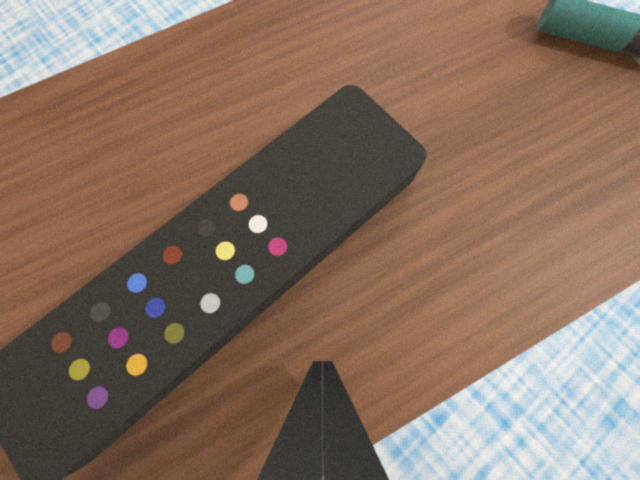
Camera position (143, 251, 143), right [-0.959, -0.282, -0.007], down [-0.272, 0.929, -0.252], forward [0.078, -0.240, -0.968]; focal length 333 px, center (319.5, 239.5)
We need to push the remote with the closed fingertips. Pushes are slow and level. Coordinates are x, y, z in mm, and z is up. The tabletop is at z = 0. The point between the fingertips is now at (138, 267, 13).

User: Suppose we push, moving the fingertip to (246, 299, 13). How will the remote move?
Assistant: It slides, and turns clockwise by about 20° (seen from above).

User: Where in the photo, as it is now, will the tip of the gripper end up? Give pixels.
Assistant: (14, 374)

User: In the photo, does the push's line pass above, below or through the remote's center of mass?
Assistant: Below it

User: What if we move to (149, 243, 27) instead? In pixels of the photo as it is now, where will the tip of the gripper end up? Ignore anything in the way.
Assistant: (310, 298)
